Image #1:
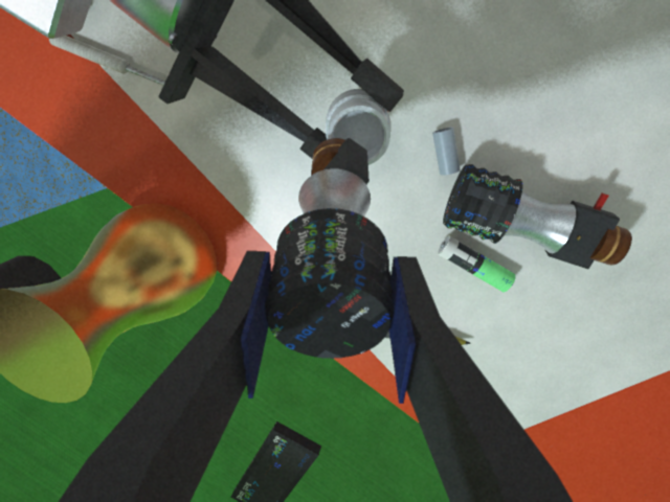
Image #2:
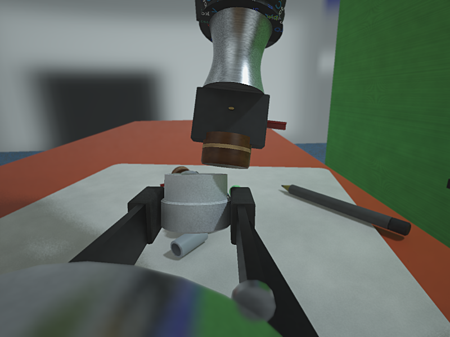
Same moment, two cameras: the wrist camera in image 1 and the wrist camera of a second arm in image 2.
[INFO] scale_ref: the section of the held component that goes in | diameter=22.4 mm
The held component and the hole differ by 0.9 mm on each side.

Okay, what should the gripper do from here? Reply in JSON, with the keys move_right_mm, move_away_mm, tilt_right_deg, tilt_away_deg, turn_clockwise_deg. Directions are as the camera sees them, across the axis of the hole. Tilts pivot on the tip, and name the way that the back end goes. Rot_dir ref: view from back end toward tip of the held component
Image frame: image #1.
{"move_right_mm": 10.7, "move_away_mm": -8.6, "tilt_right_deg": 1, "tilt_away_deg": -7, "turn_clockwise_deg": 0}
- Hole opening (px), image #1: (358, 137)
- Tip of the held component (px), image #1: (336, 158)
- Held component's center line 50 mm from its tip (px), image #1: (333, 225)
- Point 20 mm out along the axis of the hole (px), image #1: (360, 154)
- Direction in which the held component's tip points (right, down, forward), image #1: [0.03, -0.68, 0.73]
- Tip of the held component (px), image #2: (224, 166)
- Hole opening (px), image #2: (196, 174)
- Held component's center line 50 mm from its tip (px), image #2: (237, 60)
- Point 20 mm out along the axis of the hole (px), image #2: (196, 131)
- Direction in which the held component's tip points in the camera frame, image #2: [-0.11, 0.99, -0.06]
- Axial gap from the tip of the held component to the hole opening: 3.8 mm
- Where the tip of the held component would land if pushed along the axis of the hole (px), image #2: (224, 174)
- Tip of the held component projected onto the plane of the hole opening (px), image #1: (336, 155)

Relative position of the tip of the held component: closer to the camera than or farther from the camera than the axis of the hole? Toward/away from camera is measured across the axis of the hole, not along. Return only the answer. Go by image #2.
Closer

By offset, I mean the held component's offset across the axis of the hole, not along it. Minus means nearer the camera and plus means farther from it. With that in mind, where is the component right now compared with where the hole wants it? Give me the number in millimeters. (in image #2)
-3.9 mm
